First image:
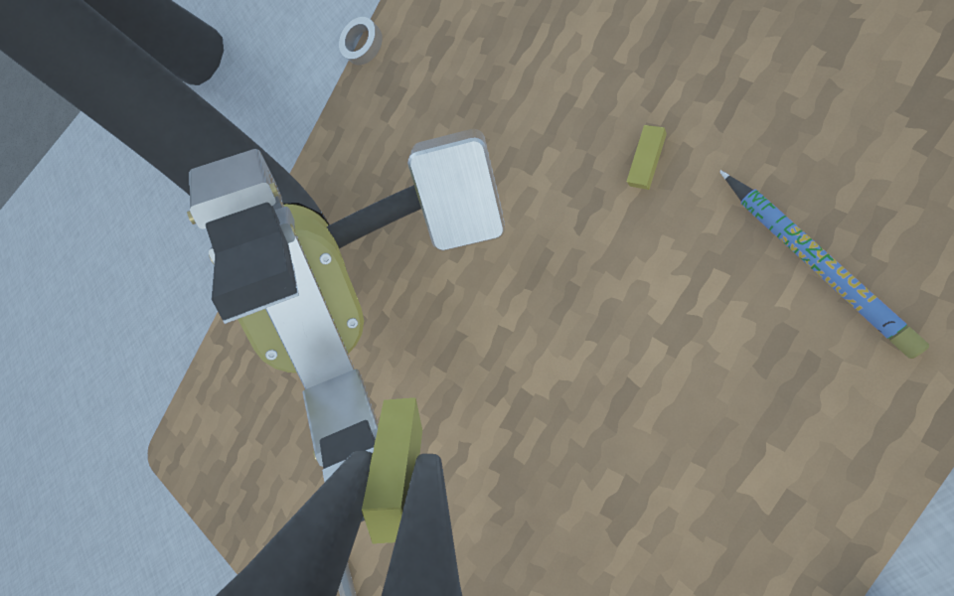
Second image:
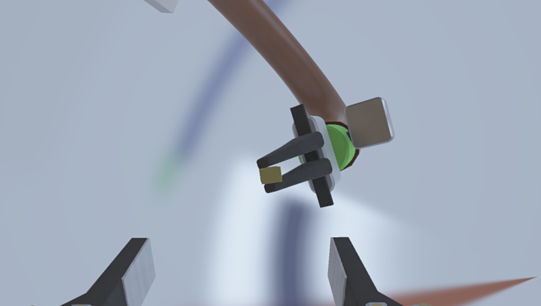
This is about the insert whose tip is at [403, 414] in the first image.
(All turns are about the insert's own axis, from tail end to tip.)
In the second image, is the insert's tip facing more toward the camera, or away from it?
Toward

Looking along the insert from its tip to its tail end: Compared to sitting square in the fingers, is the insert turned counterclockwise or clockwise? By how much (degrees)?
Clockwise, 9°

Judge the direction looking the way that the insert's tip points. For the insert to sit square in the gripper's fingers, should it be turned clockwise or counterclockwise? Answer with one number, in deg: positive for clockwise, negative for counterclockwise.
9

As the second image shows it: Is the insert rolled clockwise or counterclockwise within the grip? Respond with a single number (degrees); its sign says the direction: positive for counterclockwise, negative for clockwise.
-9

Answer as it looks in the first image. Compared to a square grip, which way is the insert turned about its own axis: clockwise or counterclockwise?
Counterclockwise
